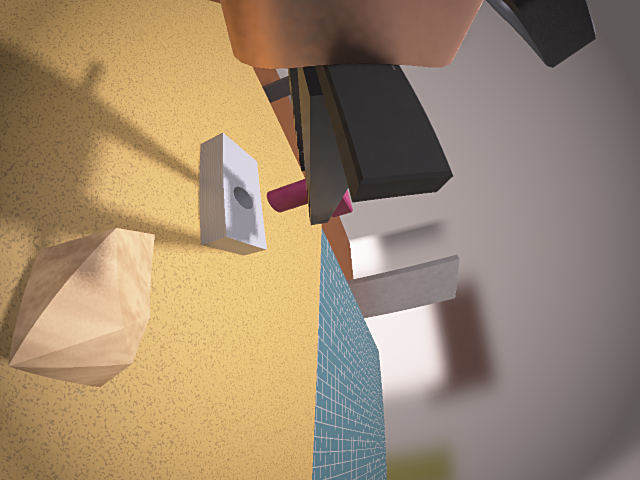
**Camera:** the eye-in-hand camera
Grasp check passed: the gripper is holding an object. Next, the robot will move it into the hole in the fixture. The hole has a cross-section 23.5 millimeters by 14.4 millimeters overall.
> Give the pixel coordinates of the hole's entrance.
[243, 198]

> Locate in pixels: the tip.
[274, 202]

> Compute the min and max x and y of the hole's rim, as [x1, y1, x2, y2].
[233, 186, 252, 209]

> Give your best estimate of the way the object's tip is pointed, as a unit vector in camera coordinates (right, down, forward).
[-0.93, 0.25, 0.26]

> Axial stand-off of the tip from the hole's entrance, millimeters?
22 mm

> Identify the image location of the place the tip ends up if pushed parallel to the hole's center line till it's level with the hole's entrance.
[245, 212]

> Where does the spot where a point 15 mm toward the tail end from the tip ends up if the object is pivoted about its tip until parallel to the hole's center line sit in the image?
[296, 195]

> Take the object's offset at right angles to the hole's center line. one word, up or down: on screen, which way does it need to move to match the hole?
up

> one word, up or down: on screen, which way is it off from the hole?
down

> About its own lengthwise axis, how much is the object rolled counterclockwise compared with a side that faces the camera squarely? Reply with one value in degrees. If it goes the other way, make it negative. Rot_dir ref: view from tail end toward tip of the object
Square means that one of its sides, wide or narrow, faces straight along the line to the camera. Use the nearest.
-26.1

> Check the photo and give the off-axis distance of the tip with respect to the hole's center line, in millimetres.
10
